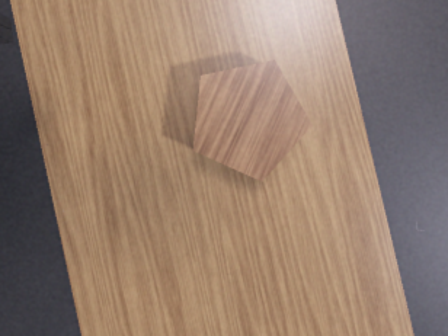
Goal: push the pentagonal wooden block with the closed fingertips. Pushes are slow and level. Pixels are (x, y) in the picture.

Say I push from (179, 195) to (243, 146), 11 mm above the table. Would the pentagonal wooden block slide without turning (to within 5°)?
No
